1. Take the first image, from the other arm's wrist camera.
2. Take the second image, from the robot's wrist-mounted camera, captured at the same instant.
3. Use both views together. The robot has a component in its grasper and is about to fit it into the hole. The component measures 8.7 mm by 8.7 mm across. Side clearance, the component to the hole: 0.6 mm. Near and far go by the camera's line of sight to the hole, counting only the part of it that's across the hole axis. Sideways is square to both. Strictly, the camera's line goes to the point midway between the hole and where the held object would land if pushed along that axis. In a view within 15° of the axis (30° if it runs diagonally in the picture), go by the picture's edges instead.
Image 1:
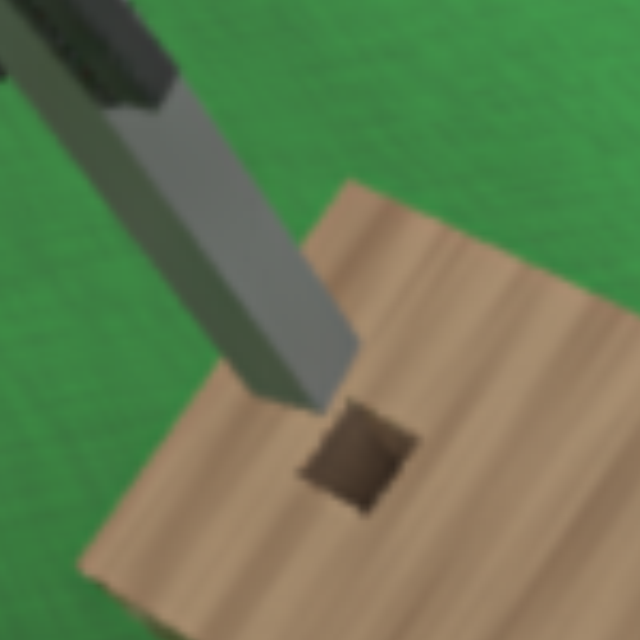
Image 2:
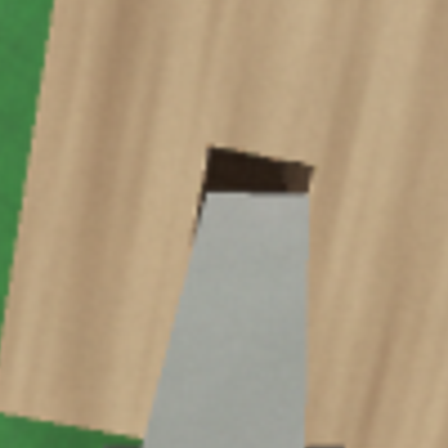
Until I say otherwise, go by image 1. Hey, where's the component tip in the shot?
[307, 369]
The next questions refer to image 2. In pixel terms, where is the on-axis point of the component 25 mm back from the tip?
[247, 321]
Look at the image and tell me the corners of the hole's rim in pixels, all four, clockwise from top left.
[209, 146], [313, 166], [291, 266], [190, 246]
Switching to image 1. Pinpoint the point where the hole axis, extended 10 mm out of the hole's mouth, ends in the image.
[323, 416]
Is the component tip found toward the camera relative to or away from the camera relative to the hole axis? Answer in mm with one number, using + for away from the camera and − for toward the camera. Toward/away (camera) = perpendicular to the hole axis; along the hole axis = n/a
+0.5
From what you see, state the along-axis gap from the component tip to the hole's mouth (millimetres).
17.4
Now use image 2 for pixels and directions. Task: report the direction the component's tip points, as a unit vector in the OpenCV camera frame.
[0.04, -0.35, 0.94]
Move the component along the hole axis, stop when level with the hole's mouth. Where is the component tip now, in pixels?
[256, 188]
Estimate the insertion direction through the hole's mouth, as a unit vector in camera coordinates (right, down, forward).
[0.01, -0.41, 0.91]
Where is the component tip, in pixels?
[257, 244]
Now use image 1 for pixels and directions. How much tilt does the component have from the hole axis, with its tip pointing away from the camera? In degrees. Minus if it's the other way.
-4
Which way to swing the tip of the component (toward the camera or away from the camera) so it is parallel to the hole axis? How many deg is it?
4 degrees away
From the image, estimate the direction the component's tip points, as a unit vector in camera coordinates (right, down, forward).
[0.43, 0.52, 0.74]
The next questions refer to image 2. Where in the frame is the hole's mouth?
[251, 207]
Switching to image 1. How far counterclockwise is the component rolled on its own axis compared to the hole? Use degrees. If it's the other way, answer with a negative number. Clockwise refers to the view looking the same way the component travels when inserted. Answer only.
+11
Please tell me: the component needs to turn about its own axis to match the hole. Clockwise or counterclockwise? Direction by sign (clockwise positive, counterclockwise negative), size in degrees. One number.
+11
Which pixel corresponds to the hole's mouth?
[358, 457]
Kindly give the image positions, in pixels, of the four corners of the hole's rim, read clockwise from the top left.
[349, 399], [421, 438], [367, 516], [296, 475]
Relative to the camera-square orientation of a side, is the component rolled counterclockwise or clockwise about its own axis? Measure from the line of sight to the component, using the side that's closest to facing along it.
Counterclockwise
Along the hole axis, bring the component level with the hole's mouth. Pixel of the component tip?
[368, 443]
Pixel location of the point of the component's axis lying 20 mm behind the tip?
[228, 260]
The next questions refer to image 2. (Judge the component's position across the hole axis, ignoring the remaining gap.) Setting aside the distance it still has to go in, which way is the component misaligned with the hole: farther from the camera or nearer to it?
Nearer
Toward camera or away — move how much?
1.8 mm away from the camera.
